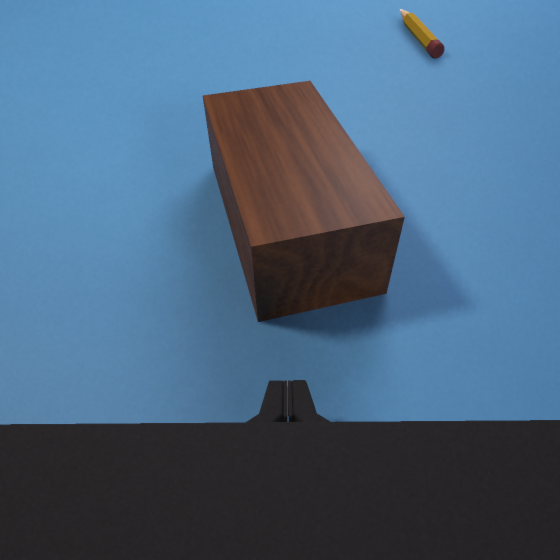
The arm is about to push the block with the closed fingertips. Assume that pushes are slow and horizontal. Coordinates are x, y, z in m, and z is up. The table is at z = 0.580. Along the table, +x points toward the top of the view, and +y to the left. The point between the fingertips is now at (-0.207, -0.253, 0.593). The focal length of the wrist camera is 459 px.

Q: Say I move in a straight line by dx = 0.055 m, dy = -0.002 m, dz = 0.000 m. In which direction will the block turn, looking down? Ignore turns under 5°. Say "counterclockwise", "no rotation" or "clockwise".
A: no rotation
